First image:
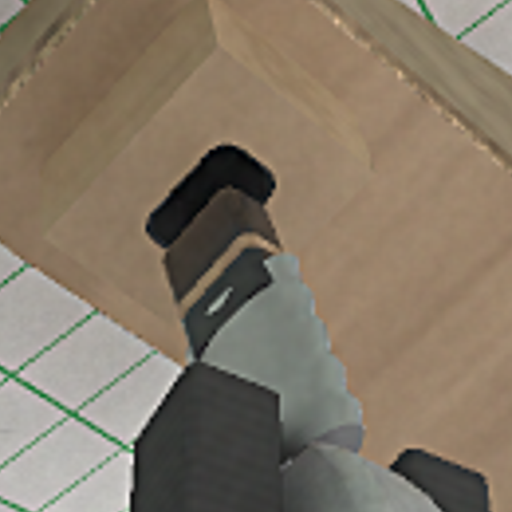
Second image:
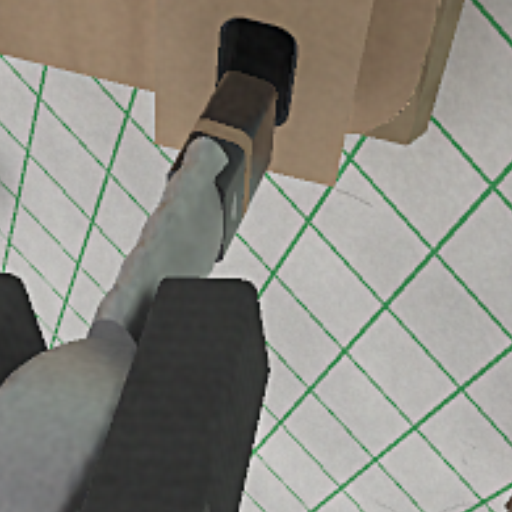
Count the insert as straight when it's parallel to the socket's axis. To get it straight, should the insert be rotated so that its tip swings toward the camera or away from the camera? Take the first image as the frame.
Away from the camera
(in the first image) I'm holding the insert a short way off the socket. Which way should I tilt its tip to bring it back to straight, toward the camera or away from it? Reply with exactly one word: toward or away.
away
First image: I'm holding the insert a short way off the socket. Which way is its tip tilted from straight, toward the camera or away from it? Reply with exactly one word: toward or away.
toward
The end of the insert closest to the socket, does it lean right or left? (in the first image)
It leans left.
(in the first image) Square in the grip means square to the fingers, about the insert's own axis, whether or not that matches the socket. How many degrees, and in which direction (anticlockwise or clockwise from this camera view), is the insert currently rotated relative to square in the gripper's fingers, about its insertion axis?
12°, clockwise
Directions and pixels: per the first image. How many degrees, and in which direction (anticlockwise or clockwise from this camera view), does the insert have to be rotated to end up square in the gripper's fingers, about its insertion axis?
12°, anticlockwise
